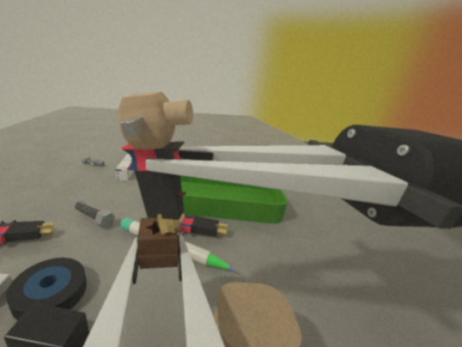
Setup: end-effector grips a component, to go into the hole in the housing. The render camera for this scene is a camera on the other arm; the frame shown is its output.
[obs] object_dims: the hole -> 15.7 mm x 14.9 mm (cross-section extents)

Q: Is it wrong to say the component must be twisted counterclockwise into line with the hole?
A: No
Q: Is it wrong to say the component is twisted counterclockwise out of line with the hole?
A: Yes
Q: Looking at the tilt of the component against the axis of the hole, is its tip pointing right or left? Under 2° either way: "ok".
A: Right
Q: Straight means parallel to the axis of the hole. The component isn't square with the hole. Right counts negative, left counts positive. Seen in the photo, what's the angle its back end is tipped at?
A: 8°
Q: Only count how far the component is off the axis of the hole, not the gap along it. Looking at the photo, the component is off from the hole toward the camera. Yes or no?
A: Yes
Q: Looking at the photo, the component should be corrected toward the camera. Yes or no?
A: No
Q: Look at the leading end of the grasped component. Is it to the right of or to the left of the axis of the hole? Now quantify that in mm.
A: Right, 6 mm
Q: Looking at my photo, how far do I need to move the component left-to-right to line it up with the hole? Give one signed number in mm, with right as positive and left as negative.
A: -6 mm
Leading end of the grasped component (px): [168, 228]
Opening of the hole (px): [157, 227]
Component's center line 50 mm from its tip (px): [152, 146]
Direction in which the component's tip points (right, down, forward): [0.12, 0.89, 0.43]
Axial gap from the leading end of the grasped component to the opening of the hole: 2 mm
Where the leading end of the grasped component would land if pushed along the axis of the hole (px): [168, 231]
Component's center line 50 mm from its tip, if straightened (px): [166, 145]
